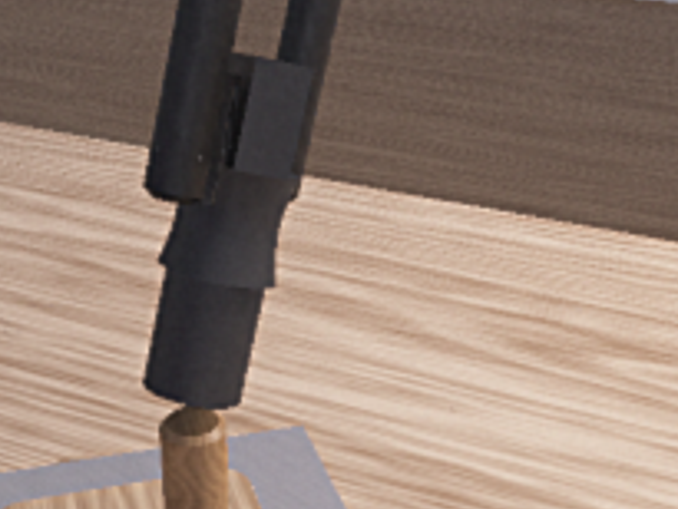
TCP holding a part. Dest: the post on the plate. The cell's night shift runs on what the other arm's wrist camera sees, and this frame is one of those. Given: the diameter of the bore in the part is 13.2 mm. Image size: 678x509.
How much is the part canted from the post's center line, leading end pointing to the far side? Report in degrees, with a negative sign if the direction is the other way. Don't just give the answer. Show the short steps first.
If it were straight, the part would be seen about 57° from end-on
It's seen about 74° from end-on
Its back end leans 74 - 57 = 17° to the far side, so its leading end points to the near side
=> -17
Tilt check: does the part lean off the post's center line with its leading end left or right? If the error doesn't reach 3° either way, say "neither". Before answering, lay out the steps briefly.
Leading end at (191, 393)
50 mm back along its center line: (248, 122)
If it were straight, that would be at (180, 134)
The difference has a component of 70.8 px right
At about 5.96 px/mm, that's 70.8 / 5.96 = 11.9 mm
Its back end leans asin(11.9 / 50) = 14° that way, so its leading end points left
=> Left
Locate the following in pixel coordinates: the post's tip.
(192, 421)
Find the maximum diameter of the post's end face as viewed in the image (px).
54 px
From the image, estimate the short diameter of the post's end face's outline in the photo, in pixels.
31 px
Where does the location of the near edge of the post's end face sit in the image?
(193, 436)
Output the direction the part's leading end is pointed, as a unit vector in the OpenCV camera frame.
[-0.21, 0.95, 0.22]
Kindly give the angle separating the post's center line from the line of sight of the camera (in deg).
56°
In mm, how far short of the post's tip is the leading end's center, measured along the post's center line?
6.2 mm
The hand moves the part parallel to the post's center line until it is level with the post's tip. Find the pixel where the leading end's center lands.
(192, 420)
